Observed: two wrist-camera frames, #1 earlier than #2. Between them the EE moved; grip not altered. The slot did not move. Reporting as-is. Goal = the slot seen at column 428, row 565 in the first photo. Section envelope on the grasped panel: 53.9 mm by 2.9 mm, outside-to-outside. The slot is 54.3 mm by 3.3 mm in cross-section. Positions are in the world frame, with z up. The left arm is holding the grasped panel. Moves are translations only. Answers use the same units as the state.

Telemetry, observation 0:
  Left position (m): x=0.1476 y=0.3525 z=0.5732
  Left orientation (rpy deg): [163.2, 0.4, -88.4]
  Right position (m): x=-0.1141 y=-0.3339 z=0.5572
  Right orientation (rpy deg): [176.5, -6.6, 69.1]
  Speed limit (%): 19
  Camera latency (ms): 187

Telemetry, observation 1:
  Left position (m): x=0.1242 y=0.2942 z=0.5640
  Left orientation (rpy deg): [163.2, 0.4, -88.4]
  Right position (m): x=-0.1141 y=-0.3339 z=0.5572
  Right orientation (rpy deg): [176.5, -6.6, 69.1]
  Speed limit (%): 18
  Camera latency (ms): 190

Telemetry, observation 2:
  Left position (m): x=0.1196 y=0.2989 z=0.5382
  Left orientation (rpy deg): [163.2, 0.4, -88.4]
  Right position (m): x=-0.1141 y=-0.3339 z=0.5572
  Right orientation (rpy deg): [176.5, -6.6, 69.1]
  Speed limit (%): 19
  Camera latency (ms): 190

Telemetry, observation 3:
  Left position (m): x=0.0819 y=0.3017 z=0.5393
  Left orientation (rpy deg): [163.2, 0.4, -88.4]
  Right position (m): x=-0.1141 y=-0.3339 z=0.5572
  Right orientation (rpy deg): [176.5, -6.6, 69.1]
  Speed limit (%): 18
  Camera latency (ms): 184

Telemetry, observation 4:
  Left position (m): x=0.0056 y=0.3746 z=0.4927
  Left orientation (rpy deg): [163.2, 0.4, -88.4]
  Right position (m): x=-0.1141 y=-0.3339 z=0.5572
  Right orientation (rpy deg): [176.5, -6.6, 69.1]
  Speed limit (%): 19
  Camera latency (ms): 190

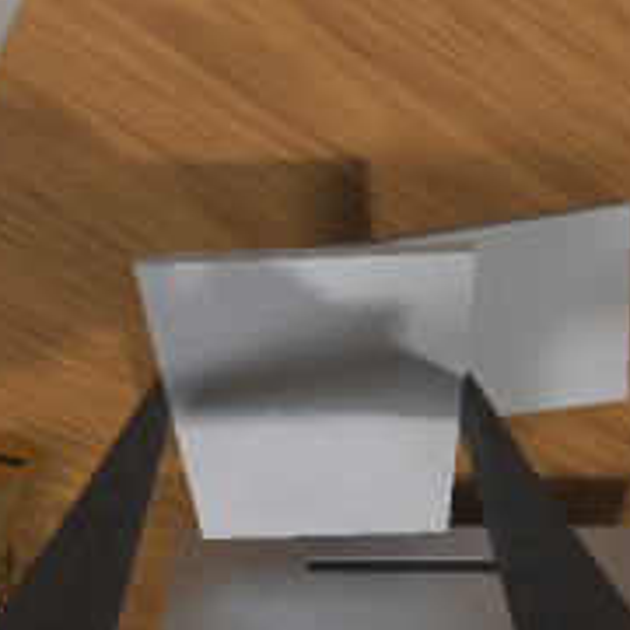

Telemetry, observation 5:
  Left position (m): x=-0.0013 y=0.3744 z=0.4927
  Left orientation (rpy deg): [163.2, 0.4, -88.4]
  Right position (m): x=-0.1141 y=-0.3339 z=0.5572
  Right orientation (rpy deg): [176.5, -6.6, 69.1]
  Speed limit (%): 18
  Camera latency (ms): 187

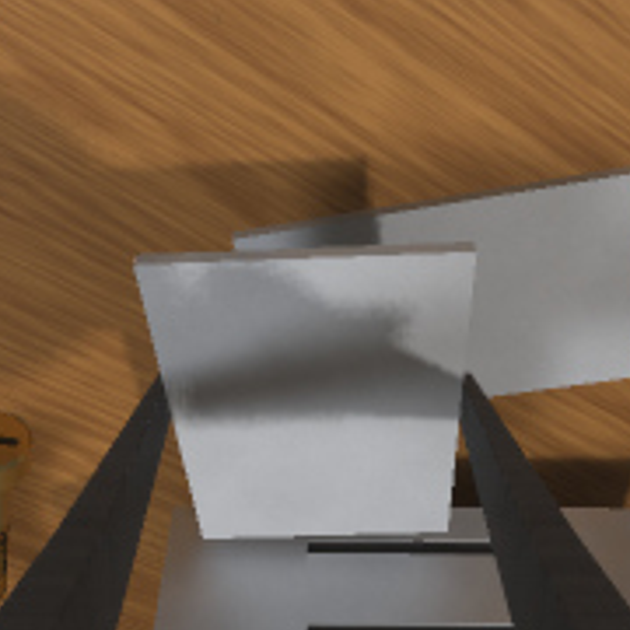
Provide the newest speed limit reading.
18%

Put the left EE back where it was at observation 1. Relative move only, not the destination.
x=0.1255 y=-0.0802 z=0.0713

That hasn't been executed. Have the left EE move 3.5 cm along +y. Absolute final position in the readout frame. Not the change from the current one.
x=-0.0013 y=0.4094 z=0.4927
